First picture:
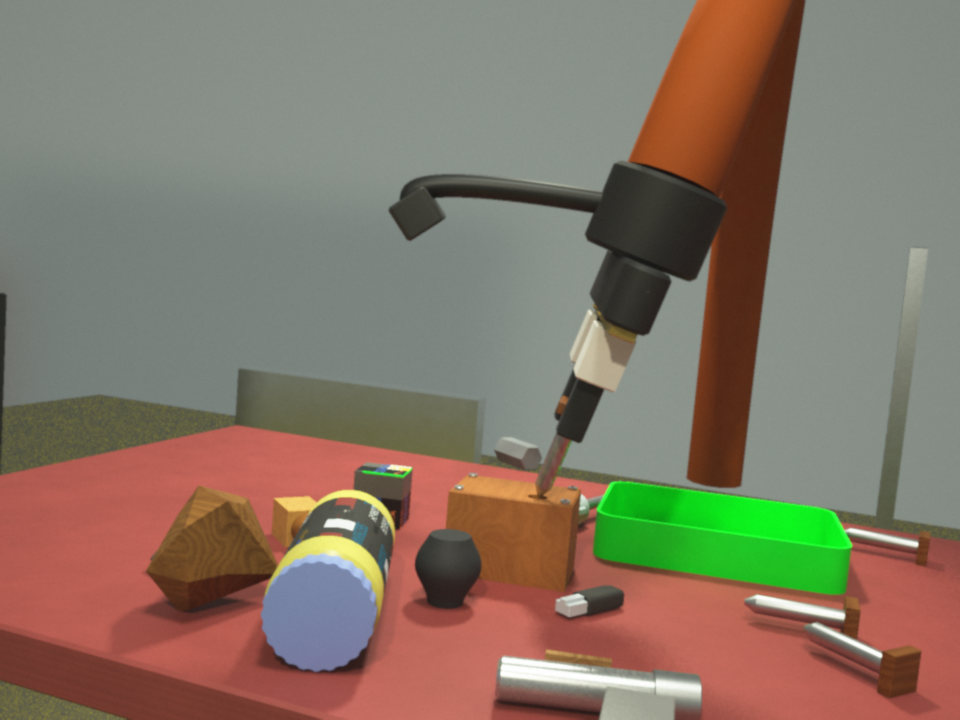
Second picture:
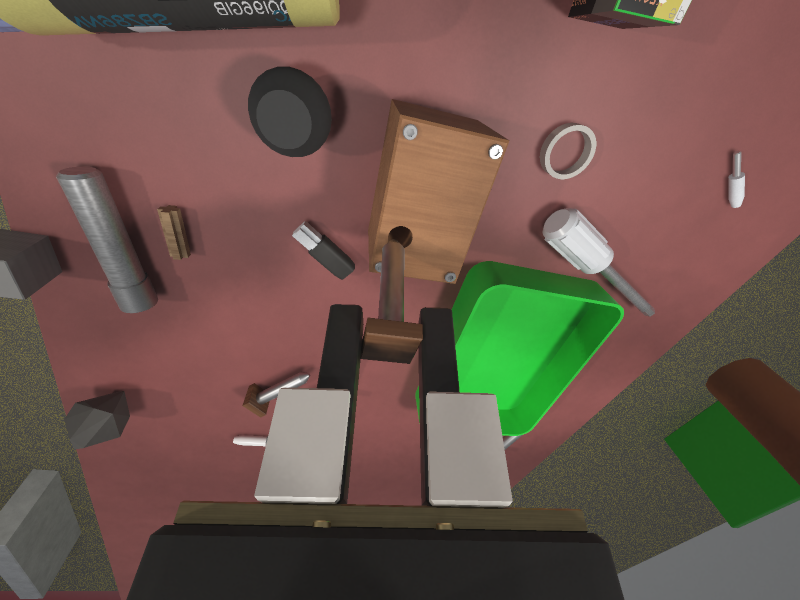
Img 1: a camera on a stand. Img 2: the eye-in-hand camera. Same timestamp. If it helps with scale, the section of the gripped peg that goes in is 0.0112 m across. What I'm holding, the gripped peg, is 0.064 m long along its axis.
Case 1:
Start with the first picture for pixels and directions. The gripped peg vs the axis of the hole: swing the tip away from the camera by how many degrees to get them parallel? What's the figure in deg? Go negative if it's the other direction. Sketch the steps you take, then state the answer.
If it were straight, the gripped peg would be seen about 77° from end-on
It's seen about 73° from end-on
Its rear end leans 77 - 73 = 4° towards the camera, so its tip points away from the camera
So: -4
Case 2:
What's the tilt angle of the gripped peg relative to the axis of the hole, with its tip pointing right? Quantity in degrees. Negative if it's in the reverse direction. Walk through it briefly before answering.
Tip at (539, 495)
30 mm back along its center line: (557, 453)
If it were straight, that would be at (543, 448)
The difference has a component of 14.0 px right
At about 1.58 px/mm, that's 14.0 / 1.58 = 8.9 mm
Its rear end leans asin(8.9 / 30) = 17° that way, so its tip points left
So: -17
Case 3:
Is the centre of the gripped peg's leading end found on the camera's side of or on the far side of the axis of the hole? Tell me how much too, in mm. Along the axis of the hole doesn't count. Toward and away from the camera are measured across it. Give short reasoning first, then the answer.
The first picture: tip at (539, 495), hole at (537, 496)
The second picture: tip at (393, 241), hole at (400, 237)
Let g be the gap along the axis, d the offset away from the first picture's camera, and s the offset to the right in the first picture
s ≈ 1.0 mm
In the first picture it looks 1.2 mm out along the axis: 0.97 g + 0.23 d = 1.2
In the second picture it looks -3.7 mm across the axis (right is positive): 0.97 d - 0.26 s = -3.7
Solving: g = 2.1 mm, d = -3.5 mm
So: camera's side, 3.5 mm
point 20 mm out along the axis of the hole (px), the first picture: (540, 466)
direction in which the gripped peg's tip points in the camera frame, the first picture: [-0.36, 0.91, 0.19]
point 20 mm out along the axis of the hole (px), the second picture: (404, 256)
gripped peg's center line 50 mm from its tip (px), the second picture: (390, 322)
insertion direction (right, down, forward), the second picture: [-0.09, -0.60, 0.80]
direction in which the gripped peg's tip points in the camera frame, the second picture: [0.01, -0.80, 0.59]
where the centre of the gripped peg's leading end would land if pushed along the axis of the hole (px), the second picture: (393, 239)
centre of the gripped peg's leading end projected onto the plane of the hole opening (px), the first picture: (538, 498)
